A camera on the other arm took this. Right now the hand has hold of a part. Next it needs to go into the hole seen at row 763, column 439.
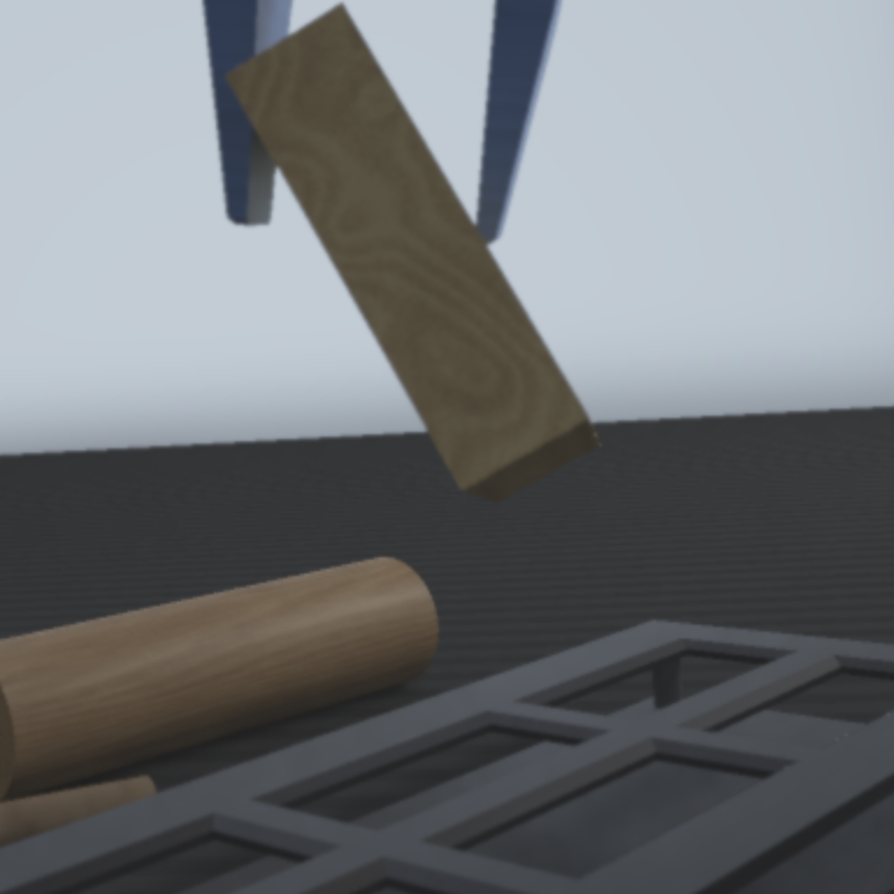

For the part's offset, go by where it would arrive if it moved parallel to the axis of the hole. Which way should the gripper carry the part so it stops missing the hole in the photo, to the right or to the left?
It should carry it to the left.

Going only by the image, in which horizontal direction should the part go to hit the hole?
Leftward

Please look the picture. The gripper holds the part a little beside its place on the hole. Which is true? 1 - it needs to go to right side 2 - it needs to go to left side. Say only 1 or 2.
2

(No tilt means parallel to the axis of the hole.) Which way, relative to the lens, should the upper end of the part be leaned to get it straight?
Toward the lens

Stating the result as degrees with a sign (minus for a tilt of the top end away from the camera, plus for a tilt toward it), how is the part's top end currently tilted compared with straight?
-12°

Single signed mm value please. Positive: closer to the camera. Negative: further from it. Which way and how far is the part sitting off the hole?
6

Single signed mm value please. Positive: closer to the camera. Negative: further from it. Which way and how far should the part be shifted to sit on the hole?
-6

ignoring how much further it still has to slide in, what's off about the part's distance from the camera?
it's too close

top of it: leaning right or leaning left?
left

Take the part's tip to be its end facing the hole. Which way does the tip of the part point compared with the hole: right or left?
Right

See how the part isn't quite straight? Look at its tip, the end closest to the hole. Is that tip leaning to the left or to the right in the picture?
Right
